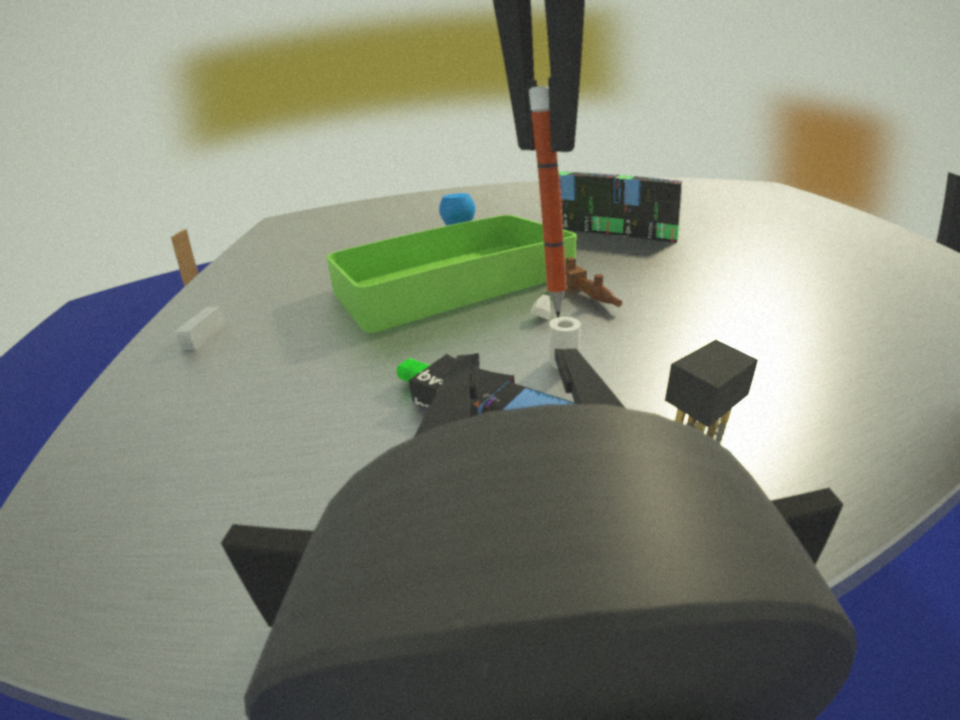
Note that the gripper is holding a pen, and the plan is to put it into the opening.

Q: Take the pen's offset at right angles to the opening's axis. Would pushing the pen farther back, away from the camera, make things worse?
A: No
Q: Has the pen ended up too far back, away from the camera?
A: No
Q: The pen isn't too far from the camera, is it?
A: No, it isn't.
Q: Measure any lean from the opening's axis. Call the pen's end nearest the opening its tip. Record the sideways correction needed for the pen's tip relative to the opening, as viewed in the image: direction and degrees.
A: Left, 3°
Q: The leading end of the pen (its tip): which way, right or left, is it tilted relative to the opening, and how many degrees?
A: Right, 3°
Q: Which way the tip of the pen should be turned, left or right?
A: It should be turned to the left.
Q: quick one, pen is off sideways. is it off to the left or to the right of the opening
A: to the left
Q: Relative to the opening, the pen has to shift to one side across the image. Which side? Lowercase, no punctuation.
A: right
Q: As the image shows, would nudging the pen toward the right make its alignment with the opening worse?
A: No
